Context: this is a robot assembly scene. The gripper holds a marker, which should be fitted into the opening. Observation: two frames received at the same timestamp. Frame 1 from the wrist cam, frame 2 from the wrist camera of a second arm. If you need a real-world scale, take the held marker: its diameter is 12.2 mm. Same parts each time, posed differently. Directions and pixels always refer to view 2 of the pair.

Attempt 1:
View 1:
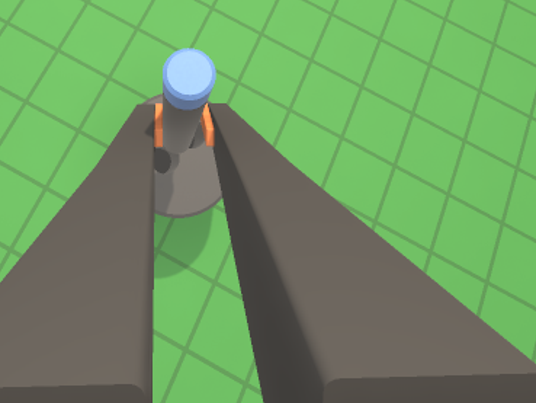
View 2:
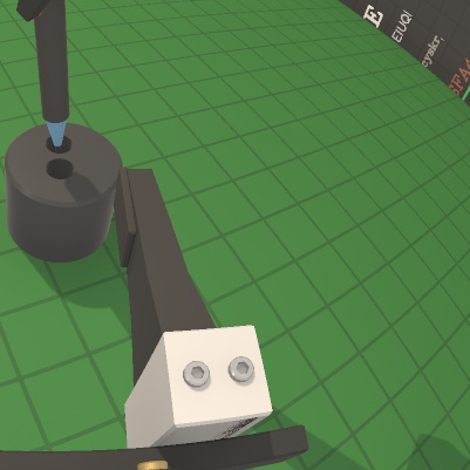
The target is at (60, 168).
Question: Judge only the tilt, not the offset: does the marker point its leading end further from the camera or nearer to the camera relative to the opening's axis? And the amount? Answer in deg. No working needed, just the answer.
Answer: Further, 2°
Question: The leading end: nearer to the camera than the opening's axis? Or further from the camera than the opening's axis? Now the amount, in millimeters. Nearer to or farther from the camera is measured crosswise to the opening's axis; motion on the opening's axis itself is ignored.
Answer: Further, 7 mm
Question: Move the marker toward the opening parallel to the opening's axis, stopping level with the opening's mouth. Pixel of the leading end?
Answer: (57, 158)
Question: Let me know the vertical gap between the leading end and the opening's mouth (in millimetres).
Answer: 4 mm

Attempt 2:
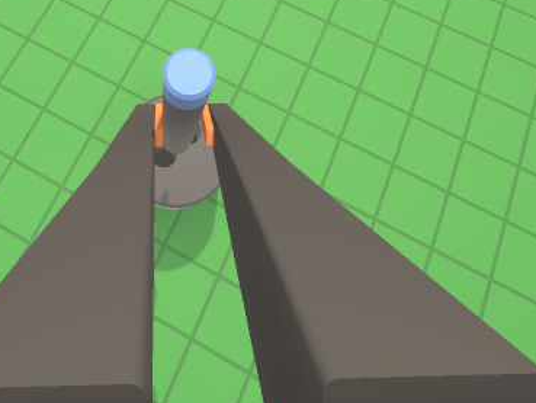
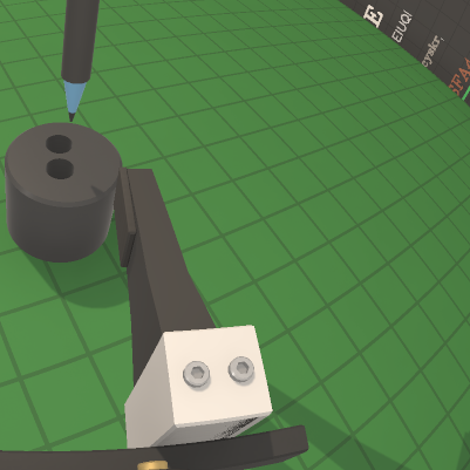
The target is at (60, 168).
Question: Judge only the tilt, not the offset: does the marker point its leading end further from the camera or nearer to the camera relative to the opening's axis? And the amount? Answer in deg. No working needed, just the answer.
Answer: 0°
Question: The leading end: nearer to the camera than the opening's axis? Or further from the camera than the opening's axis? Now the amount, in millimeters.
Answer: Further, 4 mm
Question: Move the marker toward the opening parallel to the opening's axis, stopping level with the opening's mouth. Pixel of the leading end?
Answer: (66, 162)
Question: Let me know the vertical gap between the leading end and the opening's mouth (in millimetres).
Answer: 26 mm

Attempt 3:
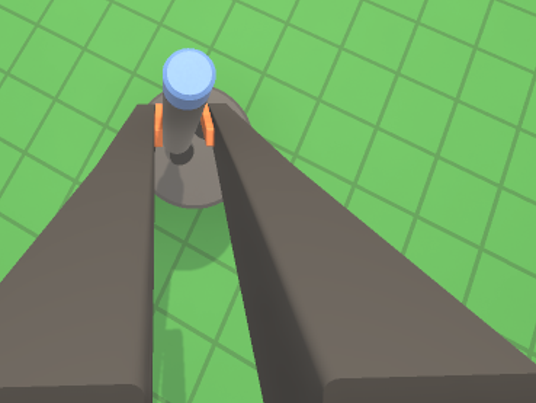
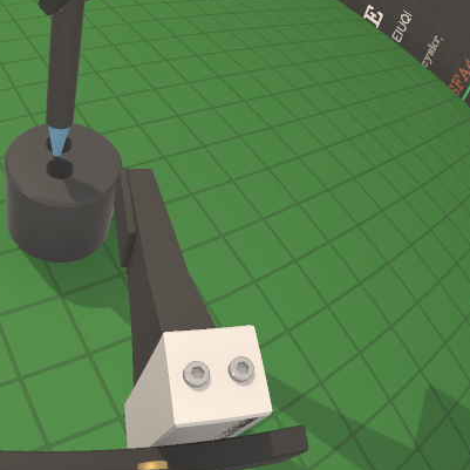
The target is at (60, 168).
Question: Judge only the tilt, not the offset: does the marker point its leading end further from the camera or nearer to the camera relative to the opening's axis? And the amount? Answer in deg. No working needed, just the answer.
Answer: Nearer, 5°
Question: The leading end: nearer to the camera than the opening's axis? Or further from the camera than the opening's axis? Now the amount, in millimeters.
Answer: Nearer, 1 mm
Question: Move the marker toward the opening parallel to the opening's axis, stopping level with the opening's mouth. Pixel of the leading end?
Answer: (55, 169)
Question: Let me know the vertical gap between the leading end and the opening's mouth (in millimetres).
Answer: 4 mm

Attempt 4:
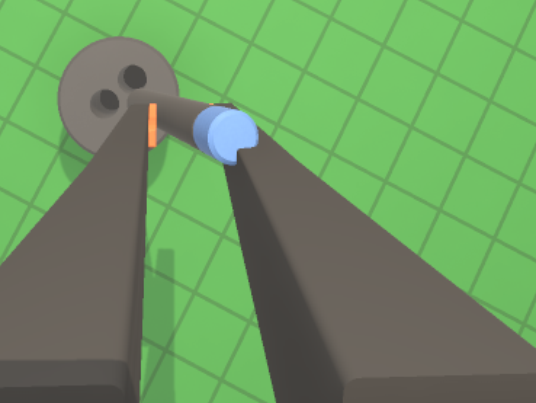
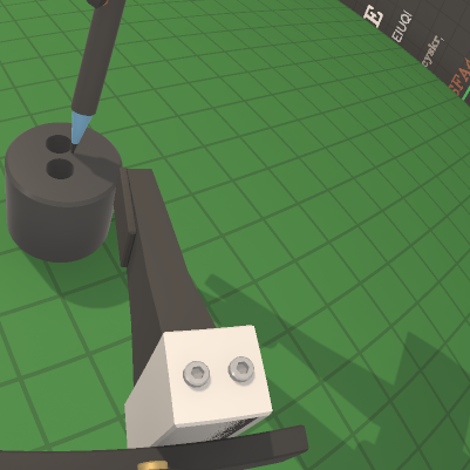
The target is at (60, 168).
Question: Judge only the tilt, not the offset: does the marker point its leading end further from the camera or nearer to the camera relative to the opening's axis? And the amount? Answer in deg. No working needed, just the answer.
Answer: Nearer, 12°
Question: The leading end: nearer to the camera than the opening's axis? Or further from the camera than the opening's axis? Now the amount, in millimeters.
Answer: Further, 11 mm
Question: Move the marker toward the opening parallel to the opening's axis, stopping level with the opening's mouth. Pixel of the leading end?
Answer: (72, 153)
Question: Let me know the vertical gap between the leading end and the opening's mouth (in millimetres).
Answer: 0 mm

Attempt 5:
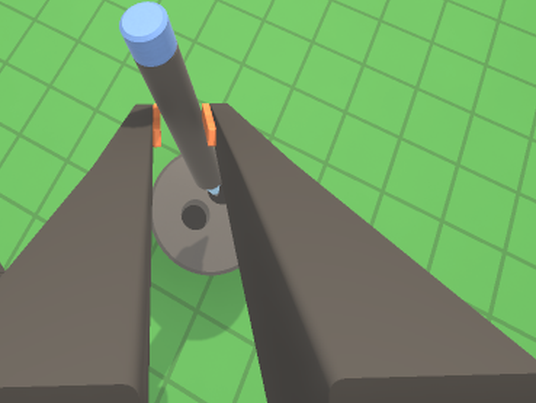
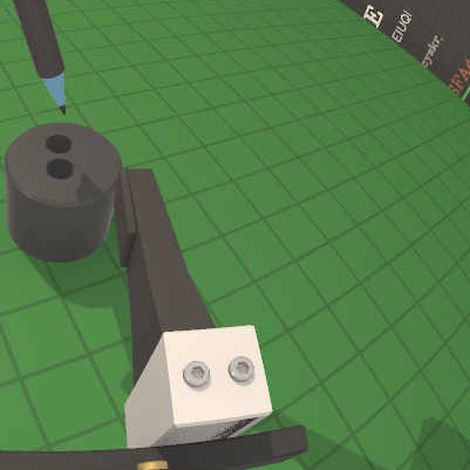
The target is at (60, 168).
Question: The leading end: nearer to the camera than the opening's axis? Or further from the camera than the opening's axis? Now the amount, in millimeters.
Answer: Further, 11 mm
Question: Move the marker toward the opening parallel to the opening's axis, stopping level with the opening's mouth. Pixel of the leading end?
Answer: (61, 152)
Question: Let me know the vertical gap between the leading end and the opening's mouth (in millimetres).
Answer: 24 mm
